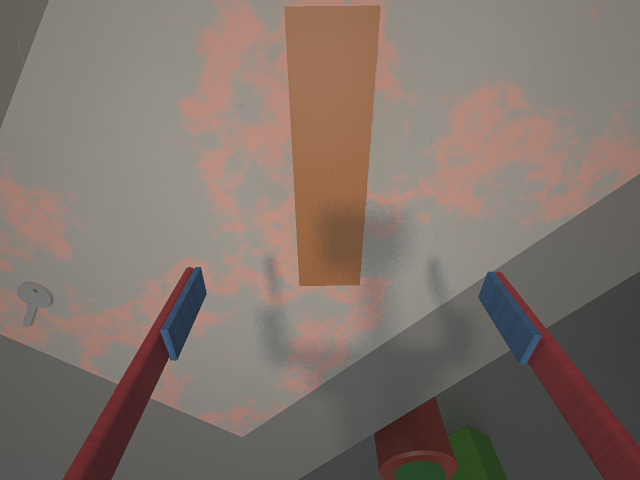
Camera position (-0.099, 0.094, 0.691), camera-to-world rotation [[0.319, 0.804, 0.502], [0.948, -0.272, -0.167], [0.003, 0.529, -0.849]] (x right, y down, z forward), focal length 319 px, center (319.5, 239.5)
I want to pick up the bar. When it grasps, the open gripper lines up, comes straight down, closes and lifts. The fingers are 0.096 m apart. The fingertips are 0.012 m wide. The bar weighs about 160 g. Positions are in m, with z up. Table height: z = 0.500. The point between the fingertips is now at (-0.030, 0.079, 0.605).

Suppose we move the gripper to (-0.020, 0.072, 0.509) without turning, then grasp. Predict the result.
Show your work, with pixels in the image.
Open fingertips: (248, 196) and (404, 199)
Their height above the table: 0.009 m
Way in: clear.
The fingers overlap it by 0.023 m from their tips.
Width at the pads: 0.038 m
Once gripped, the pads press on it head-on.
Weight: about 160 g
Center of mass: (329, 167), 0.021 m horizontally from the middle of where it's gripped
The pads can hold that.
Answer: It's held firmly, and lifts cleanly.

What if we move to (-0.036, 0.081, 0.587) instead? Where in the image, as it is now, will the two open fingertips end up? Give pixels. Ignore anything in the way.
(212, 237) and (463, 241)

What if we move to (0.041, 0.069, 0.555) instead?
(273, 319) and (435, 321)

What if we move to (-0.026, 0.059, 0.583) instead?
(181, 266) and (411, 269)

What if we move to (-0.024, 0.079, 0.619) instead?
(200, 322) and (502, 326)
